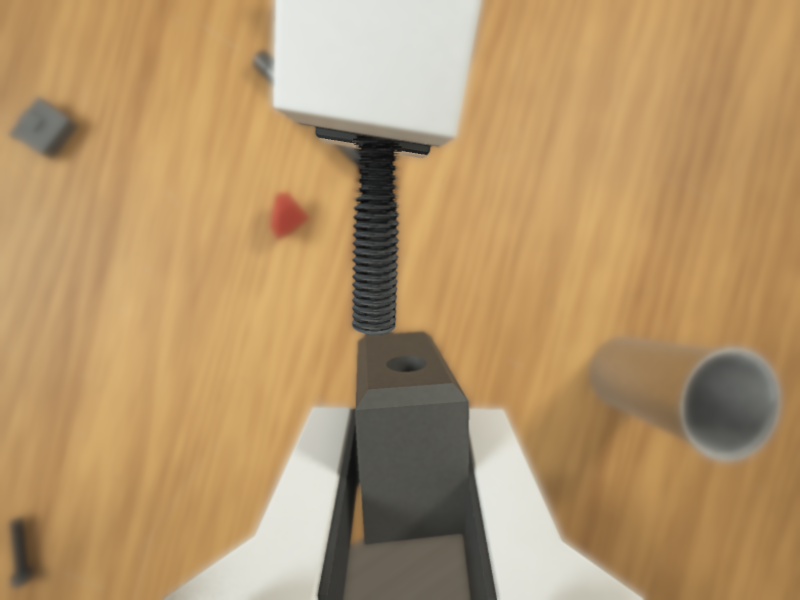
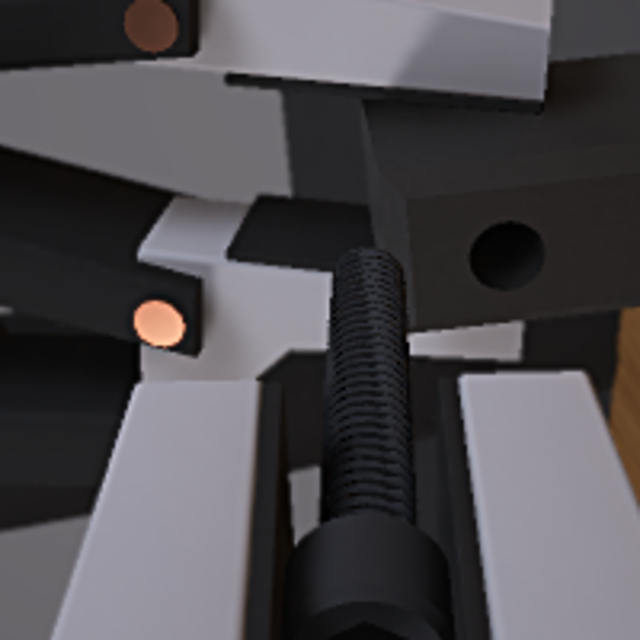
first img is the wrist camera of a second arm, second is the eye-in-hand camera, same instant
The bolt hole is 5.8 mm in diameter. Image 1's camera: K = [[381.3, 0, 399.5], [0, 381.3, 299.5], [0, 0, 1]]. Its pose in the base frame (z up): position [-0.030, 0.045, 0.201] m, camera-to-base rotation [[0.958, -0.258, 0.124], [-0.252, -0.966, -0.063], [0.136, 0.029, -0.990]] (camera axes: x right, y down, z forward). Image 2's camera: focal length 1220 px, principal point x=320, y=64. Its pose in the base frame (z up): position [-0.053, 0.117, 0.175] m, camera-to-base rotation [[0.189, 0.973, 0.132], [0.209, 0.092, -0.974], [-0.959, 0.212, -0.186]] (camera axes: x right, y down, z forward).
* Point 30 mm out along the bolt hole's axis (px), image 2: x=621, y=530
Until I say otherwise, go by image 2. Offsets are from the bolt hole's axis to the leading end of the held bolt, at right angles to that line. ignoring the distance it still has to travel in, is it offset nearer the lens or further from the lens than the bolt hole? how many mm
nearer the lens, 6.5 mm
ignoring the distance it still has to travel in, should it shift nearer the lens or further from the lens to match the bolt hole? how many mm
further from the lens, 6.5 mm
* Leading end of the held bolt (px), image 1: x=374, y=326
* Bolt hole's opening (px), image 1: x=406, y=363
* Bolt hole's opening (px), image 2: x=507, y=256
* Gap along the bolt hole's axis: 9.1 mm
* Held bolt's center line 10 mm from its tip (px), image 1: x=375, y=233
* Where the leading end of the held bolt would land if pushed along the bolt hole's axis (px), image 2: x=357, y=217
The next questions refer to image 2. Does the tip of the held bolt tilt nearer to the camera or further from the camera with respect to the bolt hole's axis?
Nearer
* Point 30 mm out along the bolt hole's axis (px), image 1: x=399, y=136
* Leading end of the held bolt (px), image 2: x=368, y=277
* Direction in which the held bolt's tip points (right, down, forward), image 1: [-0.04, 0.95, 0.31]
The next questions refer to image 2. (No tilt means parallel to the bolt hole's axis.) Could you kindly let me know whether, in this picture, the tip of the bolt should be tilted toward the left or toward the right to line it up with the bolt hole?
The tip should be tilted toward the left.
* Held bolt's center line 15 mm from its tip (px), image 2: x=367, y=427
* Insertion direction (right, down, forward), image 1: [0.03, 0.97, 0.23]
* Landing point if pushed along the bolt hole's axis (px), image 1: x=377, y=403
